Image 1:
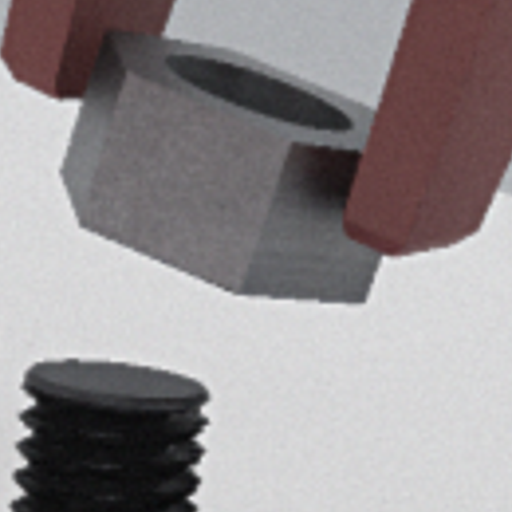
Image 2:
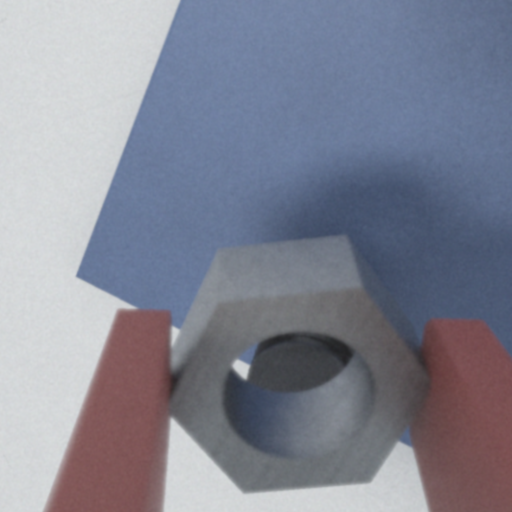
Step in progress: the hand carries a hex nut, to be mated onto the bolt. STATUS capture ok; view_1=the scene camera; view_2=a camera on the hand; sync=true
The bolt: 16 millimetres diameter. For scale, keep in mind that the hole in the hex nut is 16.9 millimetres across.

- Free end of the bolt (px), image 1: (118,378)
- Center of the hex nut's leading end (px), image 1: (210,240)
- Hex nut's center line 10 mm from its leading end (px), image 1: (246,132)
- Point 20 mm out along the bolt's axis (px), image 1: (145,135)
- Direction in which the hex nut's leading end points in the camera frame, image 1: [-0.34, 0.88, 0.34]
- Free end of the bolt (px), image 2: (298,392)
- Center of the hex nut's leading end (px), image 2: (290,335)
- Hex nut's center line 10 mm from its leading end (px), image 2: (296,380)
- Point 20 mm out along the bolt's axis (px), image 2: (272,477)
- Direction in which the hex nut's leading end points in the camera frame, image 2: [0.02, -0.50, 0.86]
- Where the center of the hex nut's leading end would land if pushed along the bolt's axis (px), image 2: (303,299)
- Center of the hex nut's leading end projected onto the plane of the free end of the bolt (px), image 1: (196,359)
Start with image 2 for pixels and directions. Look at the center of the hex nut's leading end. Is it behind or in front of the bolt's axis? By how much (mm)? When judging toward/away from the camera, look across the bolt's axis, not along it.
14.2 mm in front
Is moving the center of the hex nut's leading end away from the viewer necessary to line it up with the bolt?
Yes
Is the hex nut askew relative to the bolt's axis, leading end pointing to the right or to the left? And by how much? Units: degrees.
13° left
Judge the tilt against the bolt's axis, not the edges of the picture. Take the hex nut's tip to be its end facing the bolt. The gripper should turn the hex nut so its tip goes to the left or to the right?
So the tip goes to the right.
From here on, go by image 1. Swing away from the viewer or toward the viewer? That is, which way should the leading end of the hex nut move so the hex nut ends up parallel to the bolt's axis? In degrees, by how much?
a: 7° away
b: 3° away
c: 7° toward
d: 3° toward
c
